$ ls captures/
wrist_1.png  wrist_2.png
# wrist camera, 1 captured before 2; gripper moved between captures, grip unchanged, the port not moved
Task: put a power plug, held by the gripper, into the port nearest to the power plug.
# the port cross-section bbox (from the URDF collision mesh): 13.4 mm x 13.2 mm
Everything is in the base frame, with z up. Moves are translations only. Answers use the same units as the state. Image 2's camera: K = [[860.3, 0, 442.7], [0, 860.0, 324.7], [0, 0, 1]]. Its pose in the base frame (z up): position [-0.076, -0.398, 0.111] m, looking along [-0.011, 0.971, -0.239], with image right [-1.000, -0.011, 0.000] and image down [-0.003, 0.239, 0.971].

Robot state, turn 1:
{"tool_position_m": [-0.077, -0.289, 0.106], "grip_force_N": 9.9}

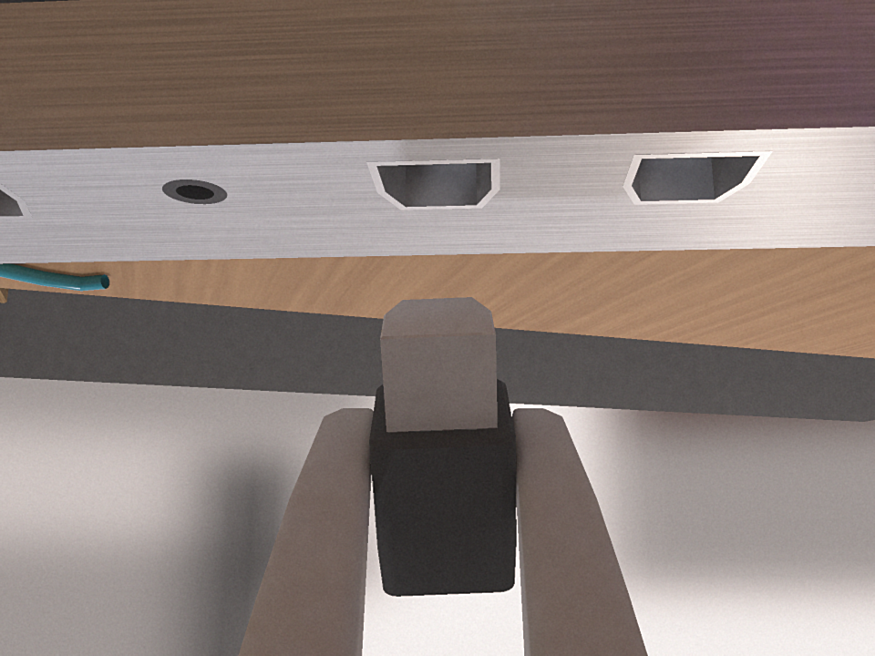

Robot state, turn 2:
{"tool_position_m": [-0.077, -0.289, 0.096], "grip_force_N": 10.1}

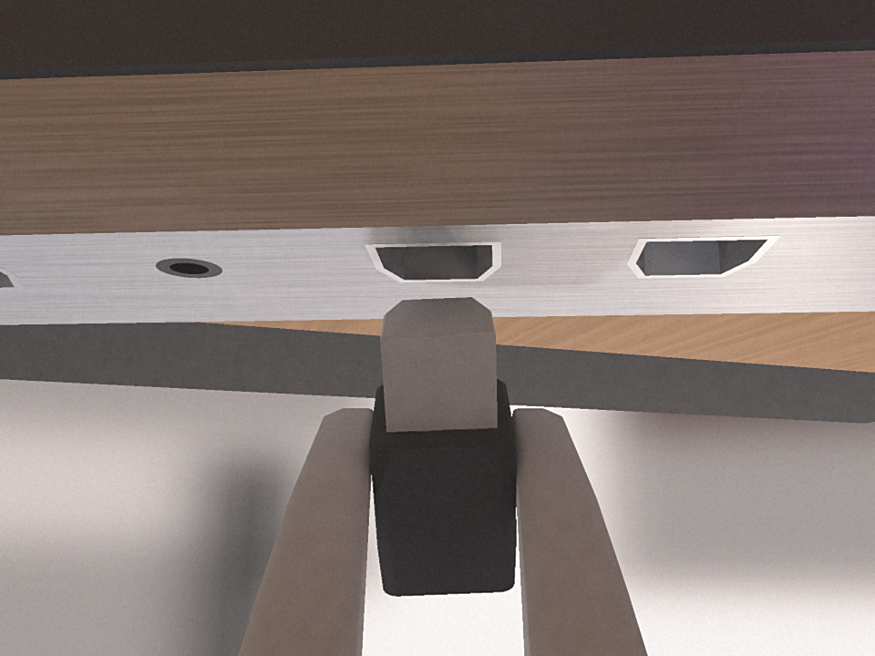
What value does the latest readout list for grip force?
10.1 N
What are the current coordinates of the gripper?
[-0.077, -0.289, 0.096]
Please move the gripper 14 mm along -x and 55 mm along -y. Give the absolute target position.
[-0.091, -0.344, 0.096]
